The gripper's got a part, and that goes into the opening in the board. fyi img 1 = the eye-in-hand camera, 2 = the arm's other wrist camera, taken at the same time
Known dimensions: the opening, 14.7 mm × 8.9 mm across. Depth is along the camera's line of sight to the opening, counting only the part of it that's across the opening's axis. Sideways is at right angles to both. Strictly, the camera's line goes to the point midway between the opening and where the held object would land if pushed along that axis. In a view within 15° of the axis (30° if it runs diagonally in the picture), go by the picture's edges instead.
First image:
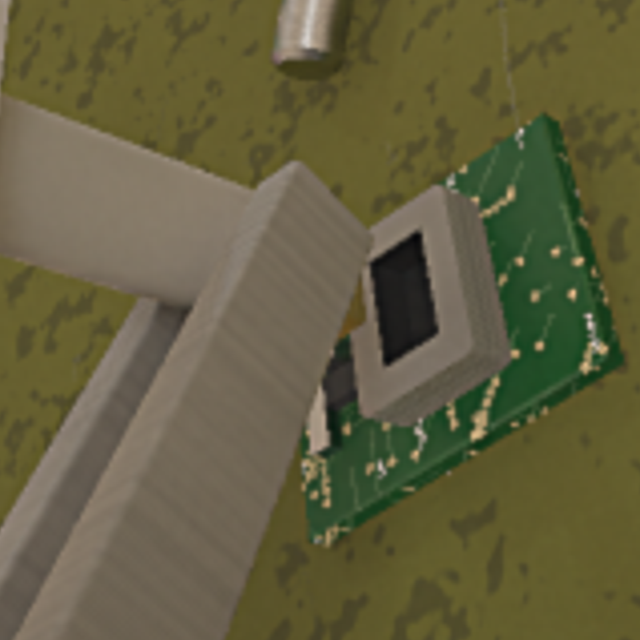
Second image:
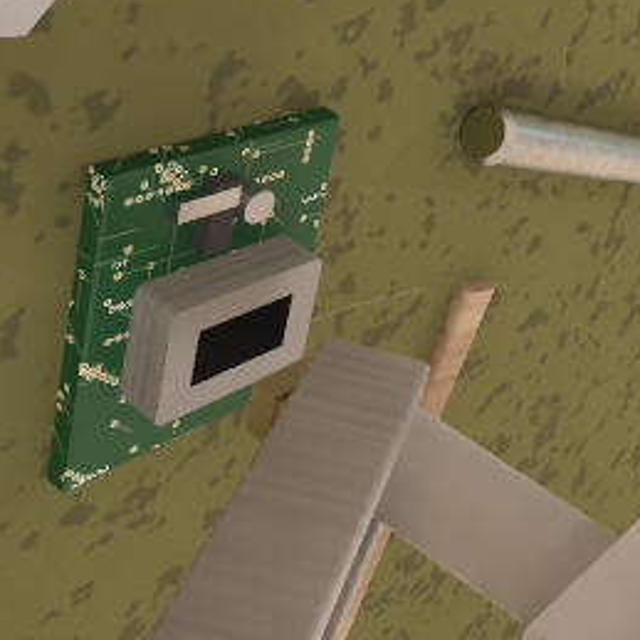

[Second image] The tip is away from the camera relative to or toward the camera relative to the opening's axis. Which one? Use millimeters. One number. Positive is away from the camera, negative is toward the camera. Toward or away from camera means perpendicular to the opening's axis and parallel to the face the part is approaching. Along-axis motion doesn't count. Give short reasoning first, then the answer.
The second image: tip at (288, 384), opening at (243, 338)
The first image: tip at (341, 288), opening at (402, 296)
Let g be the gap along the axis, d the offset away from the second image's camera, and s the offset downward in the second image
s ≈ 1.0 mm
In the second image it looks 8.2 mm out along the axis: 0.82 g + 0.57 d = 8.2
In the first image it looks 1.3 mm across the axis (down is positive): -0.99 d + 0.11 s = 1.3
Solving: g = 10.8 mm, d = -1.2 mm
Answer: -1.2
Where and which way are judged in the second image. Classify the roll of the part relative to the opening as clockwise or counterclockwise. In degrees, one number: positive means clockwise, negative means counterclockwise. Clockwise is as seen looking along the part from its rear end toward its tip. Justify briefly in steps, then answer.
Across its tip, its midline runs from (249, 404) to (324, 365)
Matched to the opening, that would run from (249, 404) to (324, 365)
So it's rolled about 0°
Answer: 0
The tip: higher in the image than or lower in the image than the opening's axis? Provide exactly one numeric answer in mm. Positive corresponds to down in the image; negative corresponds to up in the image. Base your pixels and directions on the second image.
+1.0
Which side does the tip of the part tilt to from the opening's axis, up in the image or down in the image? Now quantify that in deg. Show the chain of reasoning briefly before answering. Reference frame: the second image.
Tip at (288, 384)
50 mm back along its center line: (596, 594)
If it were straight, that would be at (585, 612)
The difference has a component of 21.0 px up in the image
At about 9.69 px/mm, that's 21.0 / 9.69 = 2.2 mm
Its rear end leans asin(2.2 / 50) = 3° that way, so its tip points down in the image
Answer: 3° down
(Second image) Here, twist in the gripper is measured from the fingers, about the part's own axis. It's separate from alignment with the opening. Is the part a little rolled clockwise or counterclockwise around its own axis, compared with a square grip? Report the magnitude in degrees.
0°
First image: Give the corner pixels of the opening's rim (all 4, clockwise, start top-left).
(368, 262), (420, 227), (439, 333), (384, 369)
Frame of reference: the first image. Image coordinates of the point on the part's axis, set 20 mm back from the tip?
(205, 241)
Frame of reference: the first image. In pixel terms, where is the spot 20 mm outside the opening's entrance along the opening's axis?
(285, 255)
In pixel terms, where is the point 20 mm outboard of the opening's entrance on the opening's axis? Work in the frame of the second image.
(345, 417)
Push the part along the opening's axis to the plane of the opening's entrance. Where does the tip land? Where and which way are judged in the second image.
(233, 341)
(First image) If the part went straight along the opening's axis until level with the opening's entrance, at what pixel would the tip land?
(403, 309)
